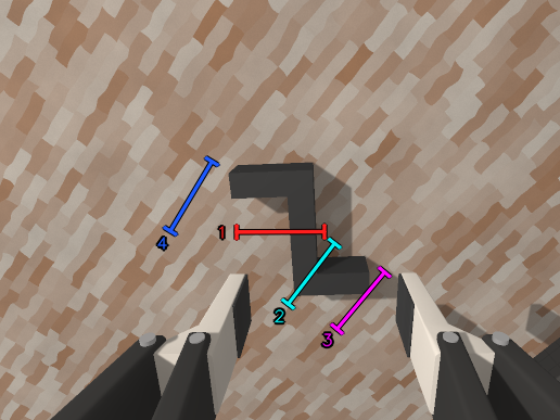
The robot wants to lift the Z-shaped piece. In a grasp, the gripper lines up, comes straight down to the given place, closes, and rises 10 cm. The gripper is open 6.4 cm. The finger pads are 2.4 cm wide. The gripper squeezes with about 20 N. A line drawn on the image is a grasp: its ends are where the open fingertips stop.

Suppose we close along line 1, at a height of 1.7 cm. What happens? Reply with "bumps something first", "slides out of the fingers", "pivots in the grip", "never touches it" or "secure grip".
secure grip
